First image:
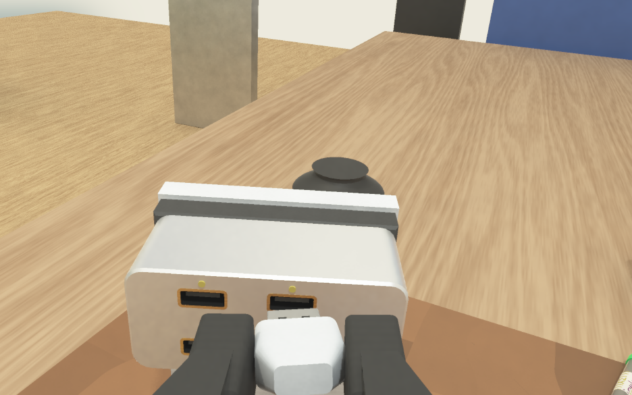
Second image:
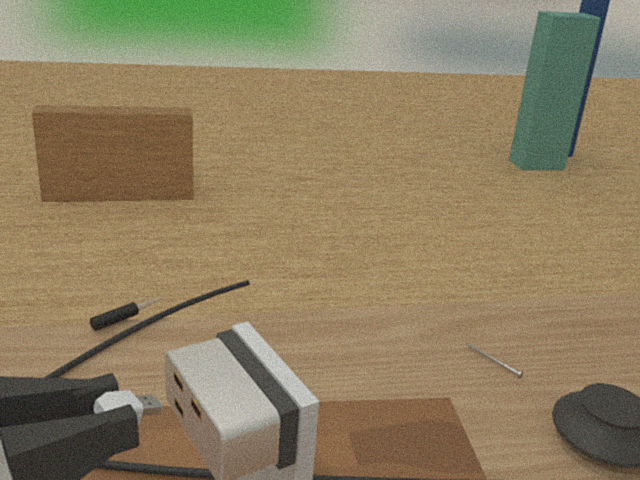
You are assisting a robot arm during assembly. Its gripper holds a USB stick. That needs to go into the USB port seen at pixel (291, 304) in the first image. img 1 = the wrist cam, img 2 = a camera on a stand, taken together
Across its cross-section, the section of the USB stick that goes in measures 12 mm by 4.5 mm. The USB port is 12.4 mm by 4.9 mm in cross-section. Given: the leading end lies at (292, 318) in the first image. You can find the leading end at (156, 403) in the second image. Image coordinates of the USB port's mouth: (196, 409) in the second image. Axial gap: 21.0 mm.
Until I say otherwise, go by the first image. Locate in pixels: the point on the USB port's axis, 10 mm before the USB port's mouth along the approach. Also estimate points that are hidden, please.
(289, 327)
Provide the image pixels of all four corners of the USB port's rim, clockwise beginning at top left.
(270, 295), (314, 298), (313, 312), (269, 309)
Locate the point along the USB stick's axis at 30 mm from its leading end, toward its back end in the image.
(303, 379)
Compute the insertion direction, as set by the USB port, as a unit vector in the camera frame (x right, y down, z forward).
[0.01, -0.44, 0.90]
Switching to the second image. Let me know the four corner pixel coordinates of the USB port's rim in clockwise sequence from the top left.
(191, 398), (200, 412), (200, 419), (191, 405)
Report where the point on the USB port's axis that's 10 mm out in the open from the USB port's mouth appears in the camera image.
(177, 414)
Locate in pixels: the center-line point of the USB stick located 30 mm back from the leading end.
(99, 410)
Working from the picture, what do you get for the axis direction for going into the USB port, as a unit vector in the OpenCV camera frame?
[0.85, -0.17, 0.51]
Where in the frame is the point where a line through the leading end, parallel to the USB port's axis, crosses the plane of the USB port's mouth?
(196, 391)
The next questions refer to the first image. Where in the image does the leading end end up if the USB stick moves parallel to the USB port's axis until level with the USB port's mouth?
(296, 268)
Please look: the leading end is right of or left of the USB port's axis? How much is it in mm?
Right, 0.6 mm
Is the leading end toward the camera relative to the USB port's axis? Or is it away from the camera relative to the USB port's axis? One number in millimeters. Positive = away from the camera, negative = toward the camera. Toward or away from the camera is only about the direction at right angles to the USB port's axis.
-11.9
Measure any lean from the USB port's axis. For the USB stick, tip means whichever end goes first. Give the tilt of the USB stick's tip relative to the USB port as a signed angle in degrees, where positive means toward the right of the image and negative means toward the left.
-5.4°
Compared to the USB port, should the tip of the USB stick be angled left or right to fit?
Right.
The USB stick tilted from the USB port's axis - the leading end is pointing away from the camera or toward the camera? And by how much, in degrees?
Away, 17.4°
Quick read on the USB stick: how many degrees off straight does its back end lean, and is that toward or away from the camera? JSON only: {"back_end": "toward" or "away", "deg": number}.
{"back_end": "toward", "deg": 17.4}
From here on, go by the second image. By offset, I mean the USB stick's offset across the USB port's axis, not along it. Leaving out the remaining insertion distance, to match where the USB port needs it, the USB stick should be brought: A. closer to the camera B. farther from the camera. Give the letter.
B
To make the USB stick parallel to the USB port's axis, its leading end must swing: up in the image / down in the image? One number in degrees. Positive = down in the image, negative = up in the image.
-9.0
